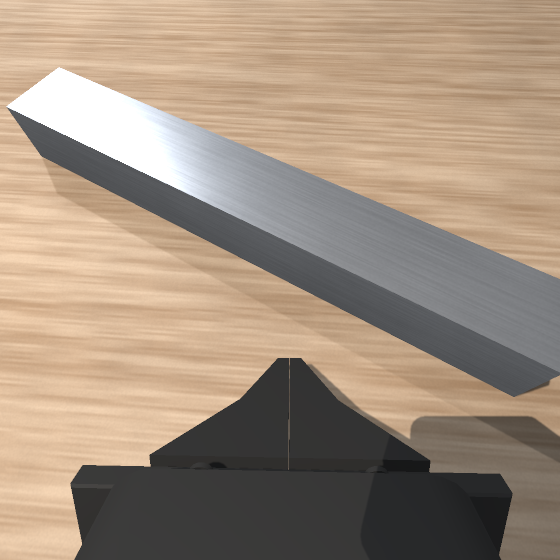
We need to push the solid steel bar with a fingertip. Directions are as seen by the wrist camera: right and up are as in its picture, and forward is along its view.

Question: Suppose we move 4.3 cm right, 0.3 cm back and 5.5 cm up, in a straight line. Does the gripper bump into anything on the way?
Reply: Yes.
